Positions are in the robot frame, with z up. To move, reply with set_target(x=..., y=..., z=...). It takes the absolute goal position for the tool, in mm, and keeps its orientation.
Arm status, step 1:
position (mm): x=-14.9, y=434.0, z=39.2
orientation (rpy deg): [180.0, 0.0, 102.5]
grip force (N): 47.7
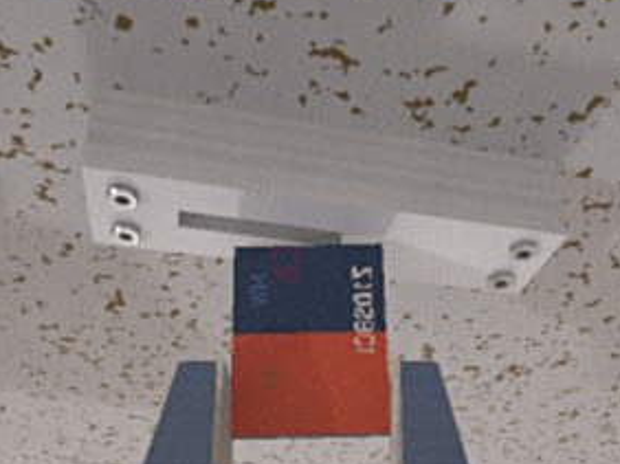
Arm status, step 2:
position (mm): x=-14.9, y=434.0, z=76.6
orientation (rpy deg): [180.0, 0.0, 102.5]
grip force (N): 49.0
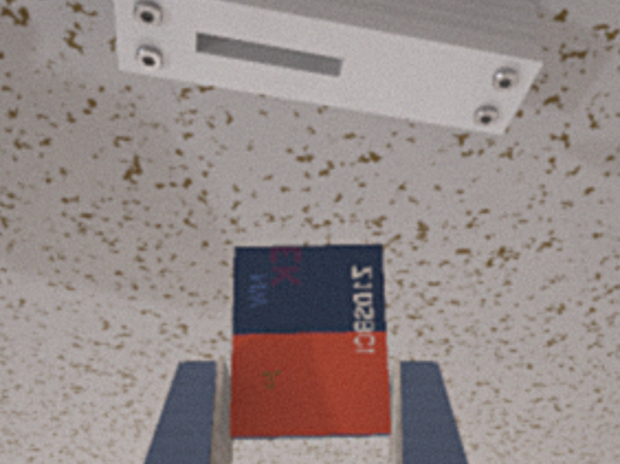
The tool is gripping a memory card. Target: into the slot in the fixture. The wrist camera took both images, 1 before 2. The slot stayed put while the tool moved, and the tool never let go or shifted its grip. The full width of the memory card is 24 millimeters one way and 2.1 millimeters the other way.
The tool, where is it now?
x=-14.9, y=434.0, z=76.6

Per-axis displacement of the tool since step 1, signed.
x=0.0, y=0.0, z=37.4

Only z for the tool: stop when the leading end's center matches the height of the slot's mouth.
set_target(x=-14.9, y=434.0, z=37.8)
